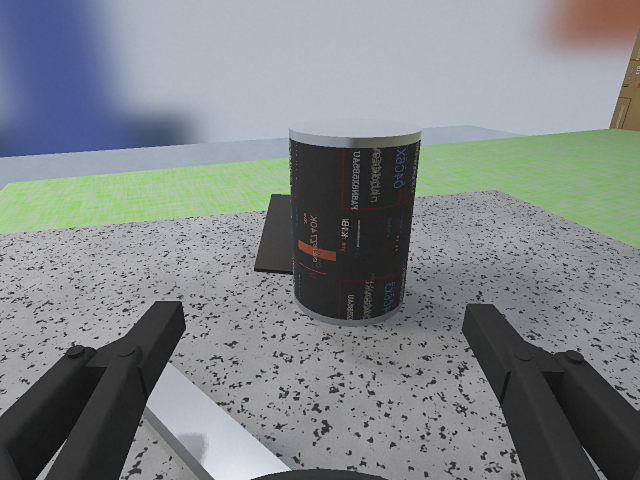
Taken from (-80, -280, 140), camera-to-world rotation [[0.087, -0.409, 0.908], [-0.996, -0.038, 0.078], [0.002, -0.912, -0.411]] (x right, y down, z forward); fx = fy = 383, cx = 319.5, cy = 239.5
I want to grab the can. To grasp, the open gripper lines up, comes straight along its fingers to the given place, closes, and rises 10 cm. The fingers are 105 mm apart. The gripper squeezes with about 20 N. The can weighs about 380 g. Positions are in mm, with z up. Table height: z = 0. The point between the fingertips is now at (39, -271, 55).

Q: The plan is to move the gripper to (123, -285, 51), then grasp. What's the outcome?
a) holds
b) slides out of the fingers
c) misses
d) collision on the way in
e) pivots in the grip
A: b

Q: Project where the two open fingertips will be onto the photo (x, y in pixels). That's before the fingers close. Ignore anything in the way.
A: (267, 236) and (450, 237)

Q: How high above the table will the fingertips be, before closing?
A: 51 mm
